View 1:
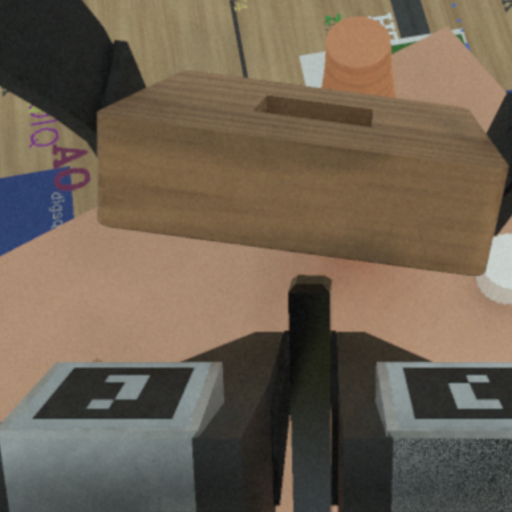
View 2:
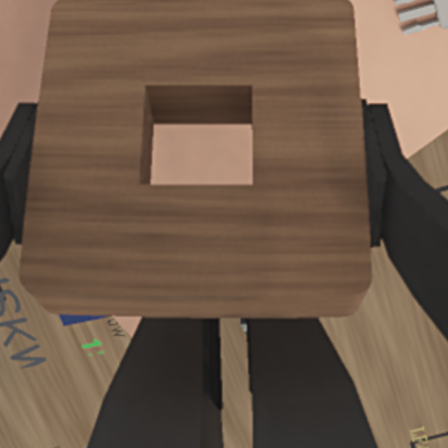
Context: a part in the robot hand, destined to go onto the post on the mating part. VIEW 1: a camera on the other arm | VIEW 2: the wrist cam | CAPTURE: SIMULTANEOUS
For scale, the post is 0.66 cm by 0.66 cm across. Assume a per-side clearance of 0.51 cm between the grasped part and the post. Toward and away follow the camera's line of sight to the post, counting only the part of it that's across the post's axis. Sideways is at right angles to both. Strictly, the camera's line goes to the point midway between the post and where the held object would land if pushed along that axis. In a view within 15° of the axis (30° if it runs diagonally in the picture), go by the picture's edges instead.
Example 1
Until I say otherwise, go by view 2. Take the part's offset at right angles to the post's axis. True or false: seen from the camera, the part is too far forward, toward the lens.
False

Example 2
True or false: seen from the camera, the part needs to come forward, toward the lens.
True

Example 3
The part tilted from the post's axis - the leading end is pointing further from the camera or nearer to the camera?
Further

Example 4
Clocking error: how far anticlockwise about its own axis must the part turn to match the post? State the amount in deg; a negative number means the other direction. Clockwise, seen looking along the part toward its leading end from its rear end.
0

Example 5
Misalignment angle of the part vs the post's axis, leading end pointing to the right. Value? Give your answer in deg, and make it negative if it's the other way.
-6

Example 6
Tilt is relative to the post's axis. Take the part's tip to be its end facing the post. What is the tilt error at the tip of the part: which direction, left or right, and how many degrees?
Left, 6°
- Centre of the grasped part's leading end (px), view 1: (306, 201)
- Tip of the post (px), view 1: (310, 279)
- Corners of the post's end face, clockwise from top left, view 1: (297, 274), (324, 275), (323, 283), (295, 283)
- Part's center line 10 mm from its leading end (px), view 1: (313, 137)
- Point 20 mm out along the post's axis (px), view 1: (308, 152)
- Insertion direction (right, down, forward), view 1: [0.00, 0.92, 0.38]
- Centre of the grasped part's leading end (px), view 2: (201, 169)
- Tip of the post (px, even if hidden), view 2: (217, 207)
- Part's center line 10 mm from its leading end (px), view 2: (198, 144)
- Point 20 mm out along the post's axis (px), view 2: (196, 160)
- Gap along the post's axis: 12 mm
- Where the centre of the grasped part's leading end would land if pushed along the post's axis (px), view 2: (213, 197)
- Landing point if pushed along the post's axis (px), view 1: (307, 275)
